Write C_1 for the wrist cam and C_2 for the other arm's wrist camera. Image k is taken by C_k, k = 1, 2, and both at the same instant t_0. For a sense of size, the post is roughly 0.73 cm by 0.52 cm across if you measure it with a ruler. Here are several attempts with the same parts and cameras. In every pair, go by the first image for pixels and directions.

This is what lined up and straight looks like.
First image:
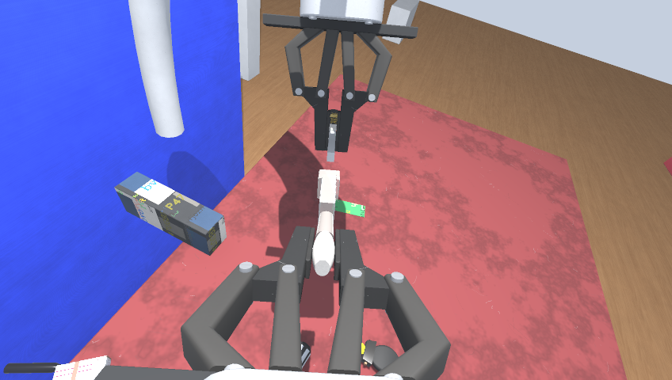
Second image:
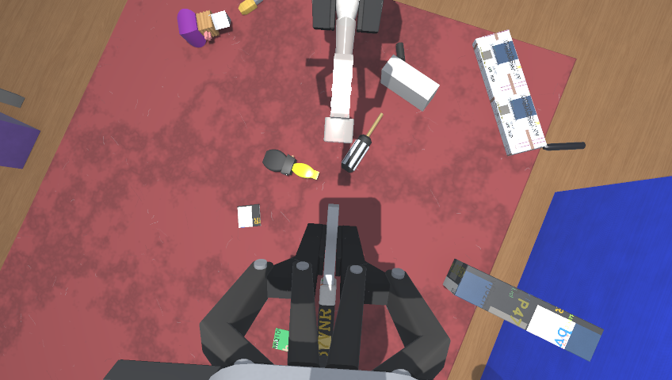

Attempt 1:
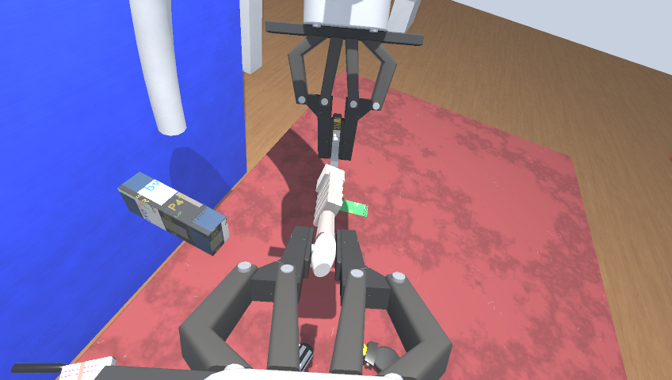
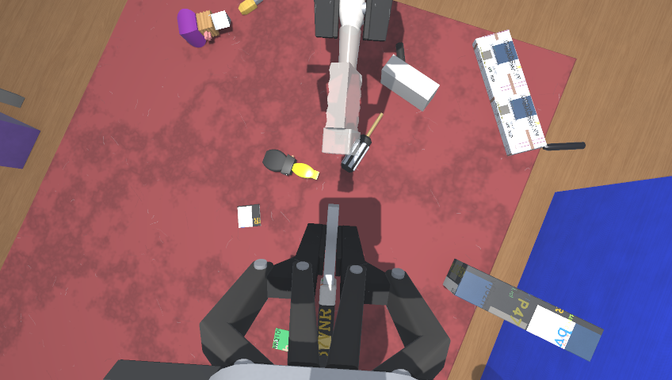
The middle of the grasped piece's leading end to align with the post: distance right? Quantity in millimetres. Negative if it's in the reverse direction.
+1.5
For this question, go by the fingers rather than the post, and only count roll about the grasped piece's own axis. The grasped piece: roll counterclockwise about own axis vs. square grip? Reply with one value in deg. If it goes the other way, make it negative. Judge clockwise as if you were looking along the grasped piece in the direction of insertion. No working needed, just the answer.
-20
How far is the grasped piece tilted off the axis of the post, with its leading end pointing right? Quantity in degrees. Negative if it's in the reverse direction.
+1
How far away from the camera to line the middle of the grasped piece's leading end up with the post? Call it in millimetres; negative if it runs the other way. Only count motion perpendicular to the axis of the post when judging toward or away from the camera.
+7.3
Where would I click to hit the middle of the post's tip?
(334, 165)
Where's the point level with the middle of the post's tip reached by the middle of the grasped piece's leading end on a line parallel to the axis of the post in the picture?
(332, 156)

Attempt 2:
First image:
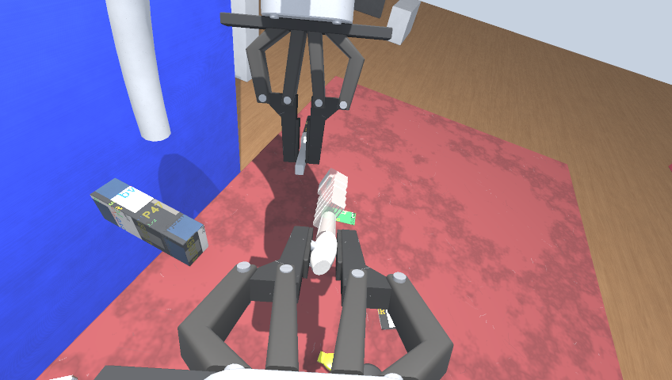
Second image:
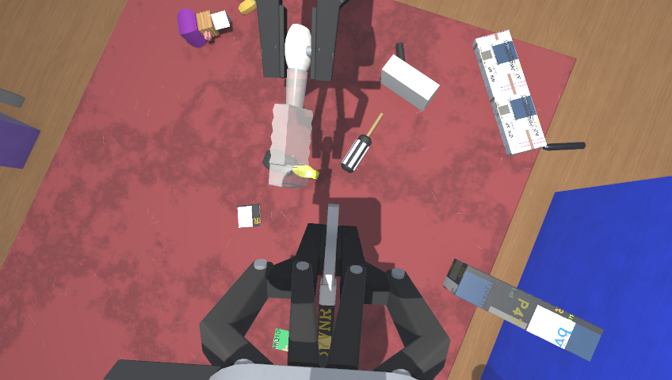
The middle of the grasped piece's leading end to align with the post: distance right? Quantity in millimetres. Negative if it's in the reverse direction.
-22.3
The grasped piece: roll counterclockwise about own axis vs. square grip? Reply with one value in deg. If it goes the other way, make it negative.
-27
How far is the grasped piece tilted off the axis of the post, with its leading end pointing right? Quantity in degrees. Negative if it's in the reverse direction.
+2
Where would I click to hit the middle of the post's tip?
(299, 170)
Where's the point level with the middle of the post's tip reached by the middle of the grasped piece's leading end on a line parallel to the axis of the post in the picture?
(334, 174)

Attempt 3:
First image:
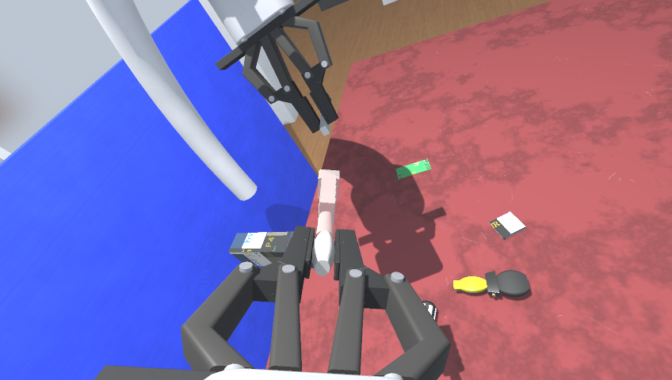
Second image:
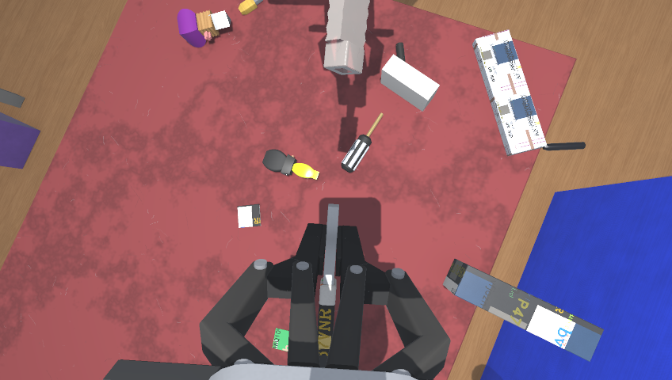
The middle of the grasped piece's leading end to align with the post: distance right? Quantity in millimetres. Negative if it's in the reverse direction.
-3.7
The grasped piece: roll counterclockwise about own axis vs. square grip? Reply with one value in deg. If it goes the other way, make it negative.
0
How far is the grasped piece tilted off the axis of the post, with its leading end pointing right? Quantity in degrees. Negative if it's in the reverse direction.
+2
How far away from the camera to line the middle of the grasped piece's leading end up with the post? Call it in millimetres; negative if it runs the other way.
-5.7
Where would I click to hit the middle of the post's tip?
(324, 130)
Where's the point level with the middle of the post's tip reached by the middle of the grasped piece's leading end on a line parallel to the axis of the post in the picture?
(329, 137)

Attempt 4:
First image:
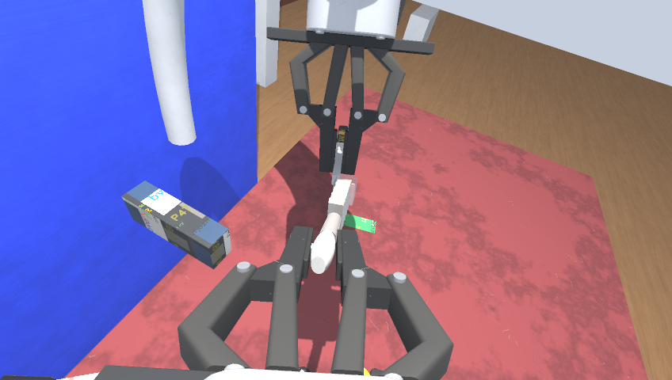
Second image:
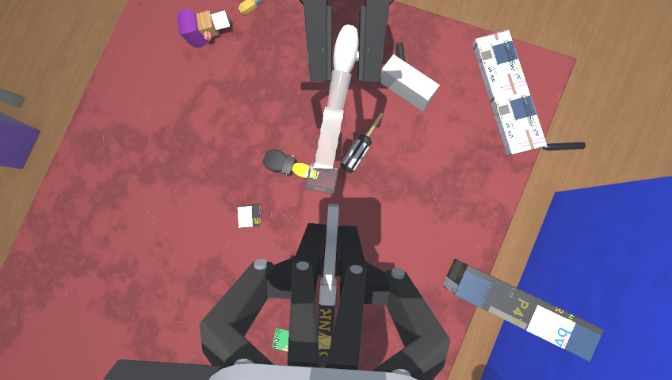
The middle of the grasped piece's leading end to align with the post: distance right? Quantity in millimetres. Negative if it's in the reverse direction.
-6.8
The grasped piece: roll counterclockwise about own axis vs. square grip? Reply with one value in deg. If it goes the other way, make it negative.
0
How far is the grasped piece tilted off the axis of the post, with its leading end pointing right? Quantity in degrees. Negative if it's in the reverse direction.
+7
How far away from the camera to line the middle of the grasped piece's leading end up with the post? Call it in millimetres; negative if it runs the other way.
+2.1
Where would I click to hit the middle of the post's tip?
(335, 180)
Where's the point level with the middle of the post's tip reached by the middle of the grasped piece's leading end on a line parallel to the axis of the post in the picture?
(346, 178)
